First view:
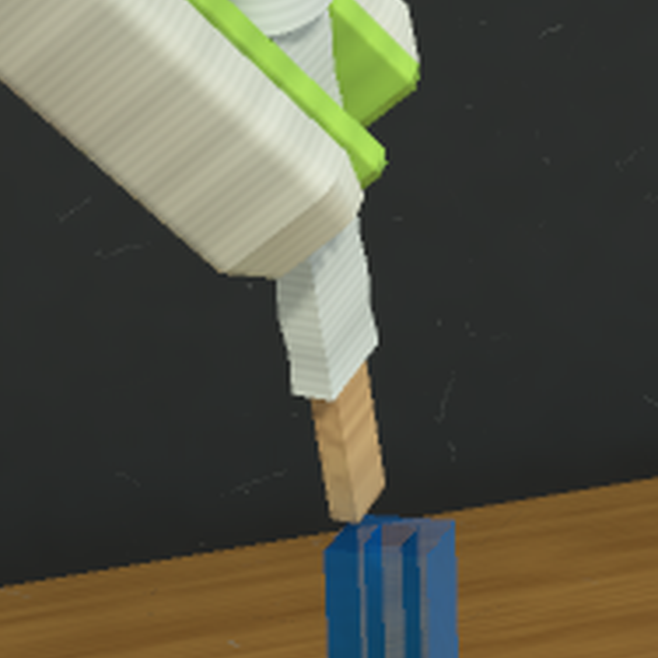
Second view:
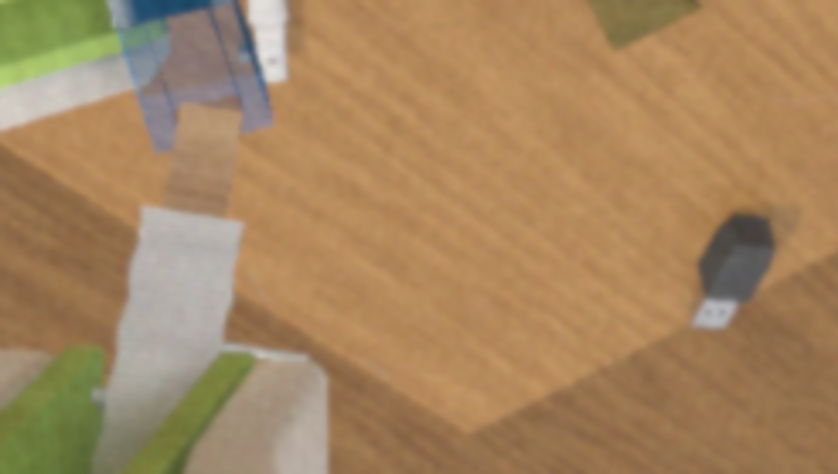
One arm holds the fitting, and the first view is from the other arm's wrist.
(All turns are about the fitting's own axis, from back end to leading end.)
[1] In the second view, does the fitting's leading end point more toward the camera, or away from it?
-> away
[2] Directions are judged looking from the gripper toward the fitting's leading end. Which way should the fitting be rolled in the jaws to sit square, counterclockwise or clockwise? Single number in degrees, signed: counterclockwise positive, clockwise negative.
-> +12
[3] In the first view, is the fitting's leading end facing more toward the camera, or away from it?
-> away
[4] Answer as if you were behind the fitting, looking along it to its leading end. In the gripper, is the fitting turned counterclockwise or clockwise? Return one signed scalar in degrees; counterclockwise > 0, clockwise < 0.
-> -12
